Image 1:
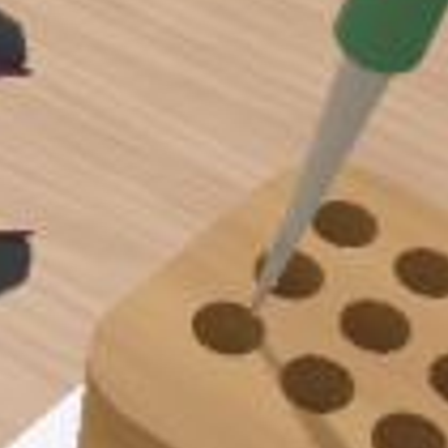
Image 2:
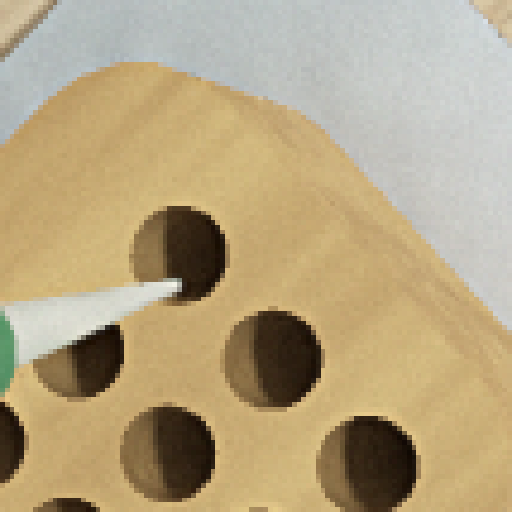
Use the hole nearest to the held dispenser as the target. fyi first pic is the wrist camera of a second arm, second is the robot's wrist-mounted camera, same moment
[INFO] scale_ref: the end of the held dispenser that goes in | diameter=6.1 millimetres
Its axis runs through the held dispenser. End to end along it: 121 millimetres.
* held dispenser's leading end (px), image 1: x=253, y=312
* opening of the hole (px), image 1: x=228, y=328
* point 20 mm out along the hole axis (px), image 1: x=252, y=208
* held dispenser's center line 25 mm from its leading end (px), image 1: x=315, y=177
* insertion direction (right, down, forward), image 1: [-0.12, 0.74, 0.66]
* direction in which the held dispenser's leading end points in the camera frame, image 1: [-0.25, 0.65, 0.72]
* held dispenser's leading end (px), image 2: x=174, y=285
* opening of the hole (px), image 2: x=178, y=255
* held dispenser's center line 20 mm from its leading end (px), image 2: x=90, y=311
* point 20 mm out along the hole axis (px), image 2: x=123, y=253
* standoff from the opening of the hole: 2 mm
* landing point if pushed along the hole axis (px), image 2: x=180, y=285
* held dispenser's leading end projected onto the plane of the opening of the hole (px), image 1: x=250, y=326
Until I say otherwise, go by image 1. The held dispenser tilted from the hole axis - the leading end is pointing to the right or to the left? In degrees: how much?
8° left
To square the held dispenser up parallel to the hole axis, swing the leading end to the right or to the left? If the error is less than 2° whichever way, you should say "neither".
right
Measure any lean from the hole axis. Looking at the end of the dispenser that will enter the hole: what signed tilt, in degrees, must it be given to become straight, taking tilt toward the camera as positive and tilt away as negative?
5°
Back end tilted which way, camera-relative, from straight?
Toward the camera.
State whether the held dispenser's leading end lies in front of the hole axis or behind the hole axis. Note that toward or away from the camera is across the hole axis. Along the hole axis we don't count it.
behind
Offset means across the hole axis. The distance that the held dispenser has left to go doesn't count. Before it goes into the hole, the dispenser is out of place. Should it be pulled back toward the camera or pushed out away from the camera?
Pulled back
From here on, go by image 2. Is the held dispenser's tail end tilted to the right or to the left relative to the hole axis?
left
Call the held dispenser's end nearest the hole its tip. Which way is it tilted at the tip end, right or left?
right
